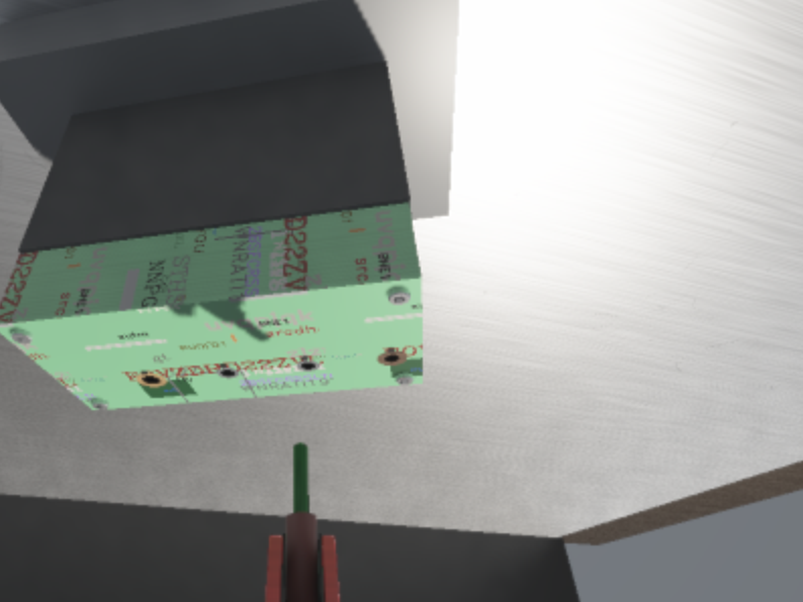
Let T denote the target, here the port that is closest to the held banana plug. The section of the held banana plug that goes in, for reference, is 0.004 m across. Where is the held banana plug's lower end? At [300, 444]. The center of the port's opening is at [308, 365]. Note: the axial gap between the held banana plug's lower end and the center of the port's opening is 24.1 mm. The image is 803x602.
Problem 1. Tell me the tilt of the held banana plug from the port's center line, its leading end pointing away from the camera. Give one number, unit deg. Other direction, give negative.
0

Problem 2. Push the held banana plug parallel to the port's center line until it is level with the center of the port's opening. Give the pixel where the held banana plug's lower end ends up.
[300, 364]

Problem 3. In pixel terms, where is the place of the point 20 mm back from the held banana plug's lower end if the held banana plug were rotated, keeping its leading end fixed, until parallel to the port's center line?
[300, 524]

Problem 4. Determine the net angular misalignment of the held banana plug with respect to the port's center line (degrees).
0

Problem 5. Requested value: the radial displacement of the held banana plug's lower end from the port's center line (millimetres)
2.6
